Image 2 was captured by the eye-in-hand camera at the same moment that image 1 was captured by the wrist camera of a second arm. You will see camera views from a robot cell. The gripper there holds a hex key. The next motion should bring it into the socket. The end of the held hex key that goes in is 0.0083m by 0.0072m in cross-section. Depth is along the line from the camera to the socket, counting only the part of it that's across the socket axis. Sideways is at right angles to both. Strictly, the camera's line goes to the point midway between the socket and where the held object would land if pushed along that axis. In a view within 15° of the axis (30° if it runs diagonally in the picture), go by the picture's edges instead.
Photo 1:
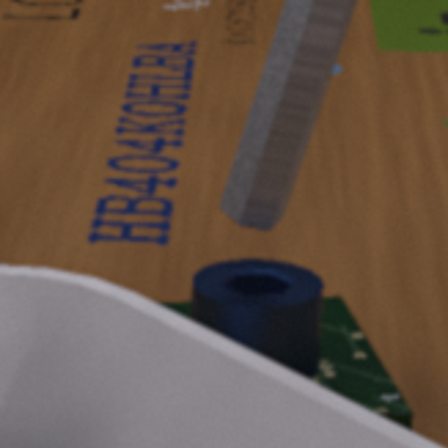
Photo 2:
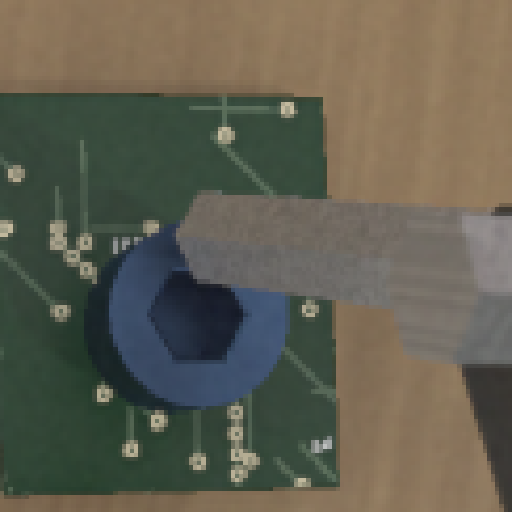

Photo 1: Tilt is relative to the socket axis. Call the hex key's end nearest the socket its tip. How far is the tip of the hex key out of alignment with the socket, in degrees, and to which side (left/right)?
14 degrees, left

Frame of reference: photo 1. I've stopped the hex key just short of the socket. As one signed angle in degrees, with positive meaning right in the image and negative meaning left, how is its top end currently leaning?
14°

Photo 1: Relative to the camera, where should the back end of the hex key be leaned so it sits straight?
Away from the camera

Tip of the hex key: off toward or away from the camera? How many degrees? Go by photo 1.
Away, 8°

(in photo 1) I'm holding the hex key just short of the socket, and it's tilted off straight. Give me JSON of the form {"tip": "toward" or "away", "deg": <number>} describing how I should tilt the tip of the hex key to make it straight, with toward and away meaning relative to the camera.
{"tip": "toward", "deg": 8}

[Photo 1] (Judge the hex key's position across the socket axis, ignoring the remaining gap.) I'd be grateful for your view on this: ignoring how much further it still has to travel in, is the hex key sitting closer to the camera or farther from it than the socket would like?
farther

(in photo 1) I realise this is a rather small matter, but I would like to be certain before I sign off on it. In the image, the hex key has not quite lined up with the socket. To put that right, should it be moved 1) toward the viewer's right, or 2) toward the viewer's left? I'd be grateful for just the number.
1
